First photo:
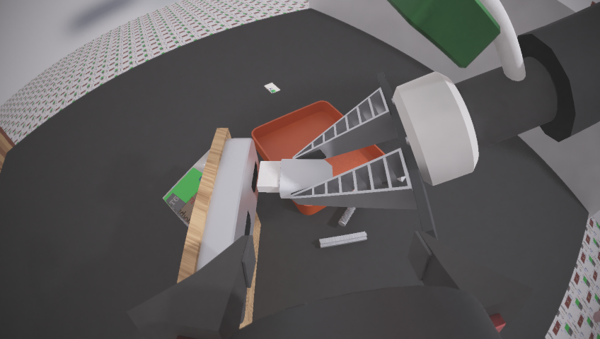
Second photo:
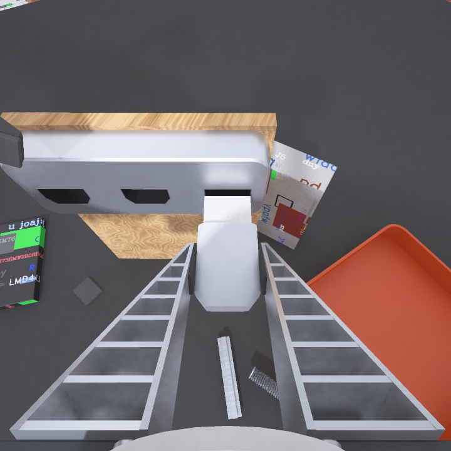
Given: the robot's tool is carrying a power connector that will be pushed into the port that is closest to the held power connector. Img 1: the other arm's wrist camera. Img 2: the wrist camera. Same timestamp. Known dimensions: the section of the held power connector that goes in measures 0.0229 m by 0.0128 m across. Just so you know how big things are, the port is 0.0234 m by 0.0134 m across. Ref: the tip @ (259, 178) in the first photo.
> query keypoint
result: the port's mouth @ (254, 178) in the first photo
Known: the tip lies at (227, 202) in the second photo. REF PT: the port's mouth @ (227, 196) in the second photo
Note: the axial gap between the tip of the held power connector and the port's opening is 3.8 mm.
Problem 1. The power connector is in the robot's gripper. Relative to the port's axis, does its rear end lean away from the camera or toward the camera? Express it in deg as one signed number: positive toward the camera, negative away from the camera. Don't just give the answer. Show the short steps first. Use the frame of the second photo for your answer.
If it were straight, the power connector would be seen about 57° from end-on
It's seen about 57° from end-on
Its rear end leans 57 - 57 = 0°
So: 0
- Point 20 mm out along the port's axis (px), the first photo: (281, 178)
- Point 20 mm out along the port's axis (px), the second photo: (227, 230)
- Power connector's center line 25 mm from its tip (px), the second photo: (227, 246)
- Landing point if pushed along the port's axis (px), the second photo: (227, 196)
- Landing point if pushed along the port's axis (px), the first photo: (254, 178)
